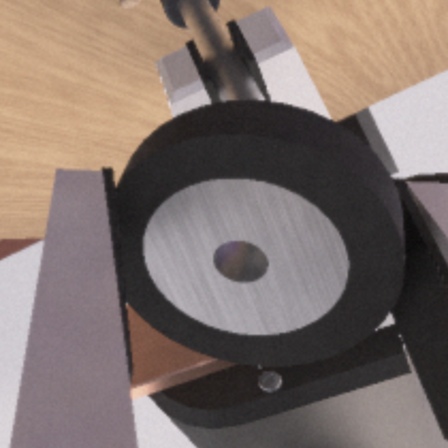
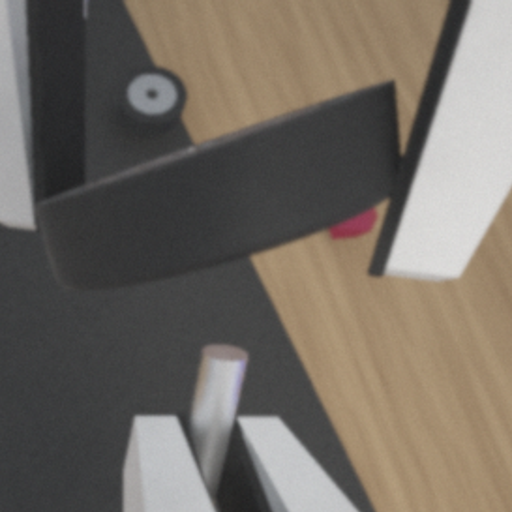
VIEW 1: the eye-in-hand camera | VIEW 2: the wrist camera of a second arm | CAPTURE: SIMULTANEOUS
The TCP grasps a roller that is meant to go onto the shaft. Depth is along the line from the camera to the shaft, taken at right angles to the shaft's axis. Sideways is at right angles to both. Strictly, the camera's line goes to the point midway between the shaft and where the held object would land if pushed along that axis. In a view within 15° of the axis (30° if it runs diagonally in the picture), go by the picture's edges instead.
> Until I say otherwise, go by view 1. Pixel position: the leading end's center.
(250, 218)
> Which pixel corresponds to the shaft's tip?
(252, 118)
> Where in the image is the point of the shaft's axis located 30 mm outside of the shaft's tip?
(320, 252)
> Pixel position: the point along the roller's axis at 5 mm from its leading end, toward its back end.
(245, 241)
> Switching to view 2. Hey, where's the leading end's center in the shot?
(212, 237)
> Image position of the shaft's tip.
(224, 352)
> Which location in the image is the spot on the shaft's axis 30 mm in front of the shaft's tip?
(281, 77)
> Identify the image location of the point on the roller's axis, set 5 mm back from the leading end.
(203, 189)
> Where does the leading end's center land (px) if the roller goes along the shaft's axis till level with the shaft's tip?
(190, 366)
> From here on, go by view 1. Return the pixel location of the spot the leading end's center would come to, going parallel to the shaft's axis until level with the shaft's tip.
(225, 157)
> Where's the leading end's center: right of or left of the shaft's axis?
Left
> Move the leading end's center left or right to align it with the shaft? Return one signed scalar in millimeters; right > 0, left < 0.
6
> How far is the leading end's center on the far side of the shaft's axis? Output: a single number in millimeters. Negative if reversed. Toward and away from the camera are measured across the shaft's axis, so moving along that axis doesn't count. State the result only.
4
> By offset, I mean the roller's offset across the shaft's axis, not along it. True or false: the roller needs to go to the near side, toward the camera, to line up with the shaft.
True
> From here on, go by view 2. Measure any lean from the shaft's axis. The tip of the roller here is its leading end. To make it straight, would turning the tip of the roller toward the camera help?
No
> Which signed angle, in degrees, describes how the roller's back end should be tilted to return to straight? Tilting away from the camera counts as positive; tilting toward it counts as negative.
-2°
